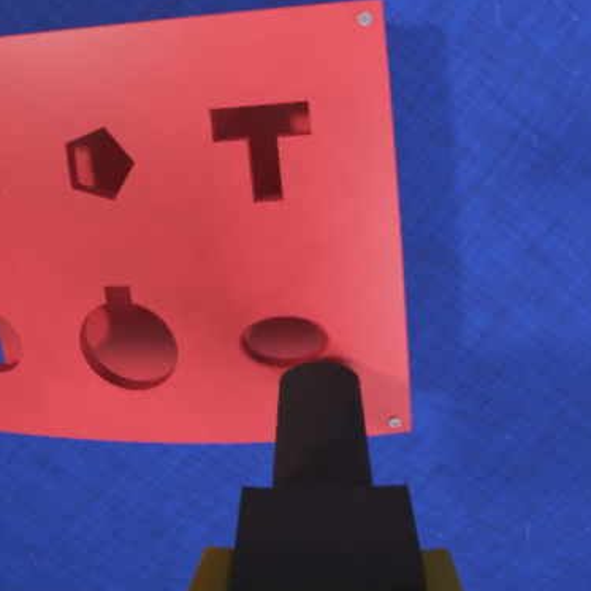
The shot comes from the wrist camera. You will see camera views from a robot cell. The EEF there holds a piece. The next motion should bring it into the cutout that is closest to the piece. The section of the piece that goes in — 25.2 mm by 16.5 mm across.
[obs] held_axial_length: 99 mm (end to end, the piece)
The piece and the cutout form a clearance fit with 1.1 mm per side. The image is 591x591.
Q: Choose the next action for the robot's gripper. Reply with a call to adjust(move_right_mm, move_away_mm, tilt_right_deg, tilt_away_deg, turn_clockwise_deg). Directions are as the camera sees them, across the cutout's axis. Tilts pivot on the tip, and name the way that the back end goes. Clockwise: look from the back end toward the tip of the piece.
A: adjust(-11.8, -10.2, -2, -3, -5)
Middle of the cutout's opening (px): [284, 343]
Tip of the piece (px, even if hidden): [319, 381]
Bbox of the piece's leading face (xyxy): [283, 362, 355, 398]
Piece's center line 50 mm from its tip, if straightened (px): [317, 477]
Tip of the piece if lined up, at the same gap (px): [283, 351]
